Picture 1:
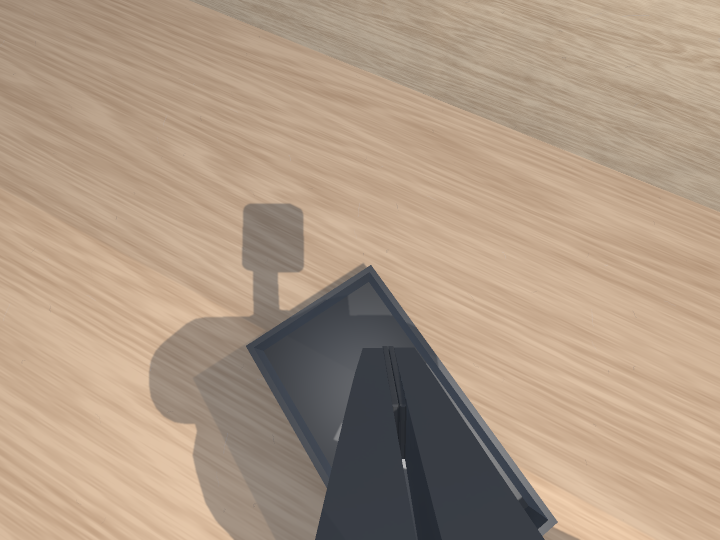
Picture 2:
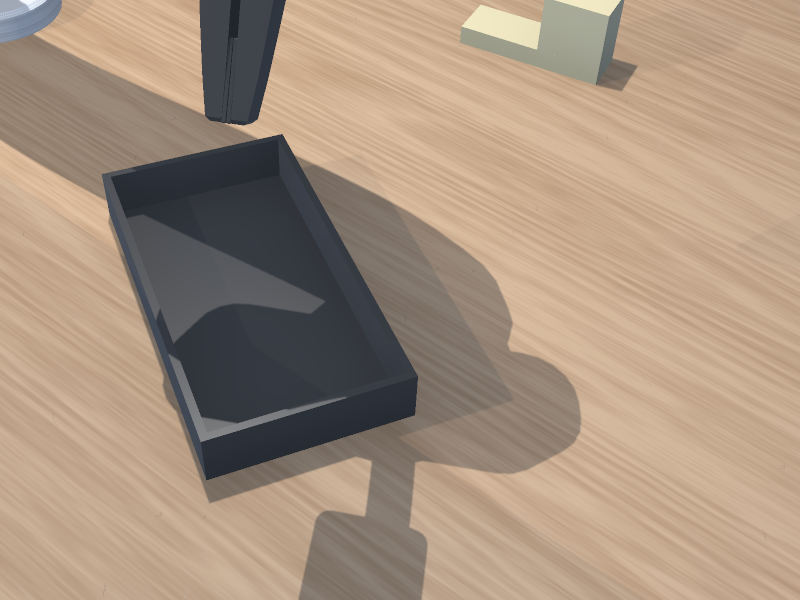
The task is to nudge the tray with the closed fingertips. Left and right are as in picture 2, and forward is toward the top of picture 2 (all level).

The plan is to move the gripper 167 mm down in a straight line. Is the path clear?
No
